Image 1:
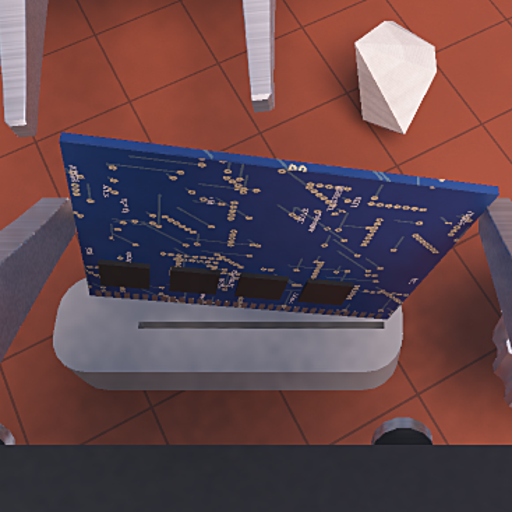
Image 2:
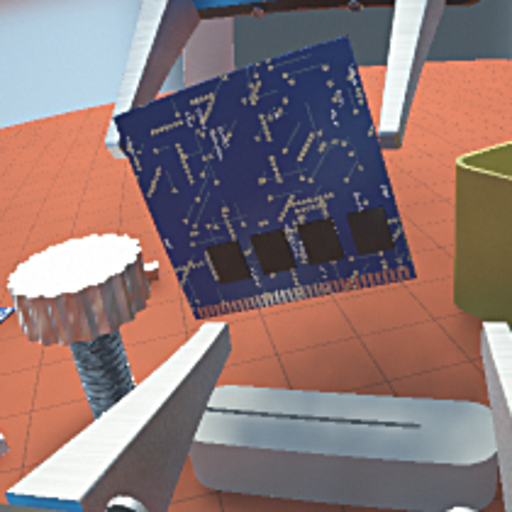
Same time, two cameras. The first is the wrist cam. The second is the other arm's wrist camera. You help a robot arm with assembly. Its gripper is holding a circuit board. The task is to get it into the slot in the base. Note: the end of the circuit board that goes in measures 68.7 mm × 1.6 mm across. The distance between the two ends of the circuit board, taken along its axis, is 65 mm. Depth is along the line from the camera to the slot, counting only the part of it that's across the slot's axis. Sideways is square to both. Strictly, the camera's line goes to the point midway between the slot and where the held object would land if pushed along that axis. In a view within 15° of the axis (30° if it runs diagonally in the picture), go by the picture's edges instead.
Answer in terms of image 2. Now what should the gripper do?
Tilt the circuit board's top 13 degrees right and 5 degrees to the near side, pivoting on its leading end. Move the circuit board 2 mm left and 7 mm to the near side. Then guide it straight in.
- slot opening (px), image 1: (261,324)
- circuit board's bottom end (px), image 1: (245,305)
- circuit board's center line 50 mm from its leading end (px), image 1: (278,208)
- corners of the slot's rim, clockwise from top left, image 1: (142,321), (381,321), (381,328), (141,328)
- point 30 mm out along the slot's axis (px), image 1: (248,285)
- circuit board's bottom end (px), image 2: (298,299)
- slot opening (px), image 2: (306,417)
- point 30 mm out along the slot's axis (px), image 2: (295,333)
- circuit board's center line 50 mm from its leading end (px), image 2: (238,131)
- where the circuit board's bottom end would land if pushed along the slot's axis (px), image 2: (311,402)
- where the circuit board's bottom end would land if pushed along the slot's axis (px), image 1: (261,350)
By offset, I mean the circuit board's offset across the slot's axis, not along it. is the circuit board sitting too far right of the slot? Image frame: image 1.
no
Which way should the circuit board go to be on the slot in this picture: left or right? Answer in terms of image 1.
right
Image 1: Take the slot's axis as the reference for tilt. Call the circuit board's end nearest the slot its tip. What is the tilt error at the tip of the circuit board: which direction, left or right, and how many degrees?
Left, 13°
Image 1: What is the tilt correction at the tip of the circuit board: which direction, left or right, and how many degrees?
Right, 13°
